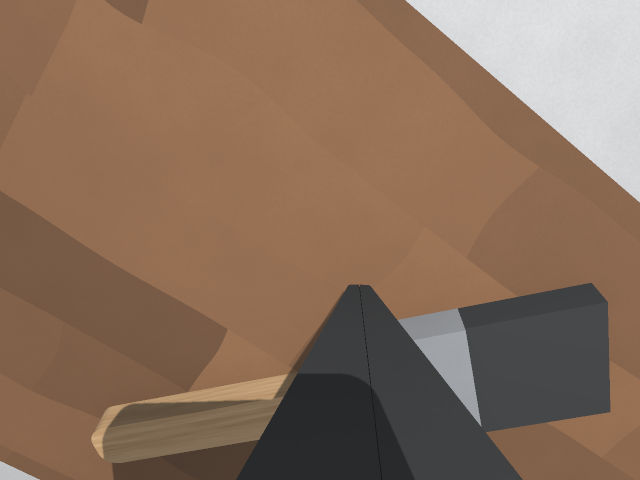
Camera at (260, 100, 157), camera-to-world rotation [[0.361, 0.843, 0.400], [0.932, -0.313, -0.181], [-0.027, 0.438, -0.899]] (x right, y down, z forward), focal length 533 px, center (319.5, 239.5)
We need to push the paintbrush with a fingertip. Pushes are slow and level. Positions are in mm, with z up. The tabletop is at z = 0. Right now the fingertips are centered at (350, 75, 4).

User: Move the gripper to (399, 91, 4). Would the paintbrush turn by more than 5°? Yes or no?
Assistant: Yes

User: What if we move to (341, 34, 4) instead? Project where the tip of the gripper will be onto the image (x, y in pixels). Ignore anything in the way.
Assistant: (237, 303)

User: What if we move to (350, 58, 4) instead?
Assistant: (311, 305)

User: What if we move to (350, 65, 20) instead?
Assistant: (329, 327)
